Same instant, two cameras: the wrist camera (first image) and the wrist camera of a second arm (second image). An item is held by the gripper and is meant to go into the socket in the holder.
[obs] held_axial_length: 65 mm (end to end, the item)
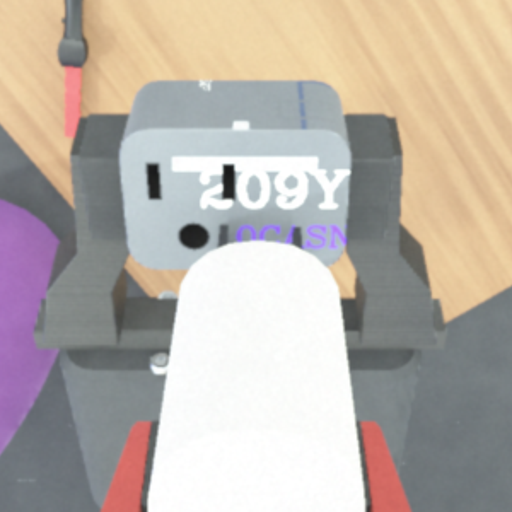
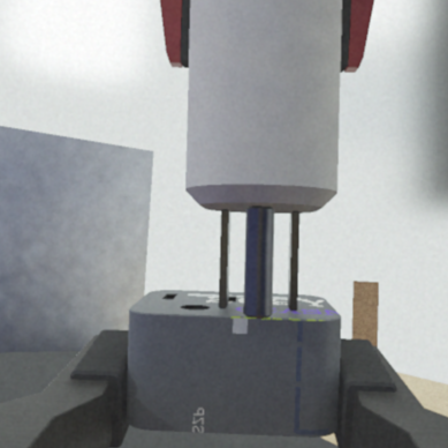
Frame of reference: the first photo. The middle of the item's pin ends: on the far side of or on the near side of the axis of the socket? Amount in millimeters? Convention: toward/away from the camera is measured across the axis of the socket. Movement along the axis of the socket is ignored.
10.8 mm to the far side
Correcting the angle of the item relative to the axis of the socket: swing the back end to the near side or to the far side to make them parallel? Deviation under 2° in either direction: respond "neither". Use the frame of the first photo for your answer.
Far side
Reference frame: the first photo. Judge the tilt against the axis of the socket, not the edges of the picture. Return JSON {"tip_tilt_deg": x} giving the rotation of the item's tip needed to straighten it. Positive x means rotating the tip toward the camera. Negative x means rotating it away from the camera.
{"tip_tilt_deg": 3}
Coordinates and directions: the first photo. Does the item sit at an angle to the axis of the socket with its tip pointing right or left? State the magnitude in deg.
1° right
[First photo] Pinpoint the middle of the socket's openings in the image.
(192, 207)
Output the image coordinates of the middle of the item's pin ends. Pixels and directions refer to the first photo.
(258, 265)
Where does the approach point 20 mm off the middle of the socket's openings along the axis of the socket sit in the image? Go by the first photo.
(184, 274)
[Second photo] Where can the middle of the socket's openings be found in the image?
(198, 301)
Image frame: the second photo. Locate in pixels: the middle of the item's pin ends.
(257, 311)
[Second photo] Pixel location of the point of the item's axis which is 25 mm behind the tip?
(261, 169)
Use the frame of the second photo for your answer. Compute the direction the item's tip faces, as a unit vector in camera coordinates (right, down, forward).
[-0.03, 1.00, -0.02]
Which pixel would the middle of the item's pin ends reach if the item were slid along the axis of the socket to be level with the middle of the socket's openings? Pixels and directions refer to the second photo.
(257, 315)
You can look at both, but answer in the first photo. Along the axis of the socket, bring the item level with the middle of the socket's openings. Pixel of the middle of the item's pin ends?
(258, 263)
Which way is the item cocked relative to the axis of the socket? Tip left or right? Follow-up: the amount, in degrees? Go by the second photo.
0°
